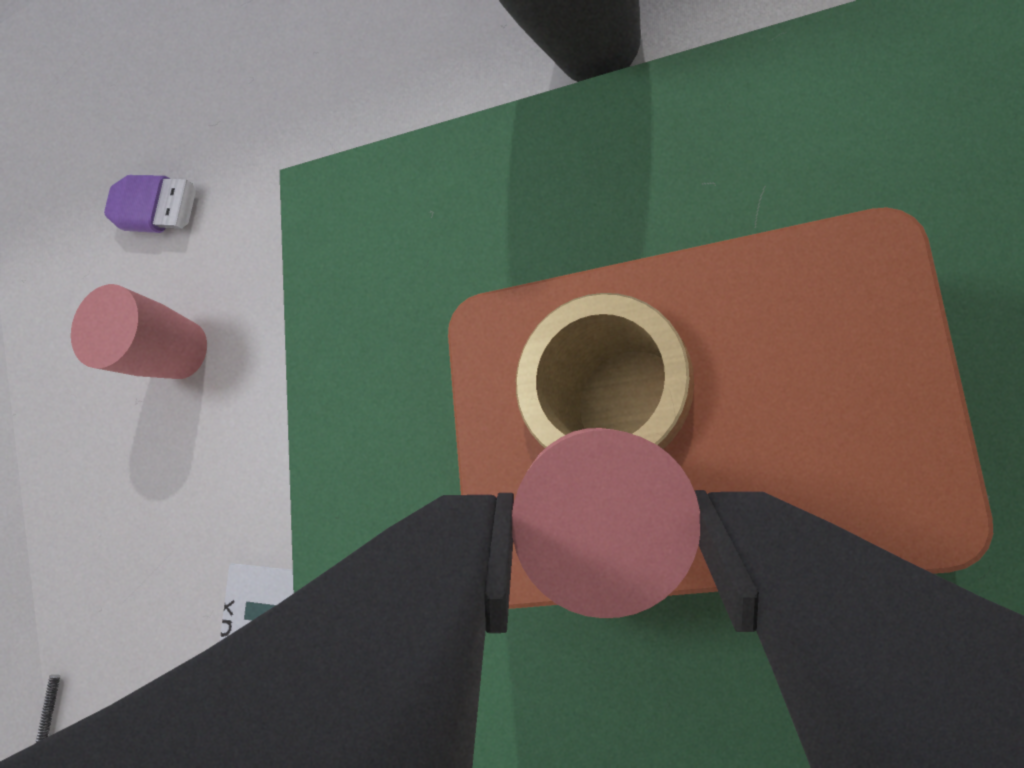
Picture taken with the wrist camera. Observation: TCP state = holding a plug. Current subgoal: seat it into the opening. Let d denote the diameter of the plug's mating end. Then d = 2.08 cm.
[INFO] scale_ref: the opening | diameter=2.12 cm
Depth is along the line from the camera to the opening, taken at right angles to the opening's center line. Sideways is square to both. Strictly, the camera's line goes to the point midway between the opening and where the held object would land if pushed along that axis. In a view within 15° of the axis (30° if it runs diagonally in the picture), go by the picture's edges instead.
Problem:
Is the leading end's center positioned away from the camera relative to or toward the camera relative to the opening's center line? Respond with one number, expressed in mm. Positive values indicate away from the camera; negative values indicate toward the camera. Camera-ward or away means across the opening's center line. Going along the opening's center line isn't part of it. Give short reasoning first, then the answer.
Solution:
Leading end at (591, 490), opening at (598, 378)
Gap along the axis ≈ 4.1 mm
Pushed straight in, it lands at (597, 492)
Its miss has a component of 51.2 px toward the camera
Scale that way ≈ 6.13 px/mm
Offset = 51.2 / 6.13 = 8.4 mm
Final answer: -8.4
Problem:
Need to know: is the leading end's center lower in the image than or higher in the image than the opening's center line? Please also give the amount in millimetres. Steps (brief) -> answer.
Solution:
Leading end at (591, 490), opening at (598, 378)
Gap along the axis ≈ 4.1 mm
Pushed straight in, it lands at (597, 492)
Its miss has a component of 102.2 px down in the image
Scale that way ≈ 6.32 px/mm
Offset = 102.2 / 6.32 = 16.2 mm
Final answer: lower, 16.2 mm
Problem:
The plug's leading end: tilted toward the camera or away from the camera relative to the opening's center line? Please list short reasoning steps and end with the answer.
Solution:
Leading end at (591, 490)
20 mm back along its center line: (600, 512)
If it were straight, that would be at (552, 481)
The difference has a component of 54.4 px toward the camera
At about 7.65 px/mm, that's 54.4 / 7.65 = 7.1 mm
Its tail end leans asin(7.1 / 20) = 21° that way, so its leading end points away from the camera
Final answer: away
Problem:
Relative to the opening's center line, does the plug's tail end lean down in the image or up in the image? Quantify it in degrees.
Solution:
down, 2 degrees
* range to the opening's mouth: 12.9 cm
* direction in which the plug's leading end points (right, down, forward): [0.04, -0.01, 1.00]
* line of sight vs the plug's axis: 9 degrees
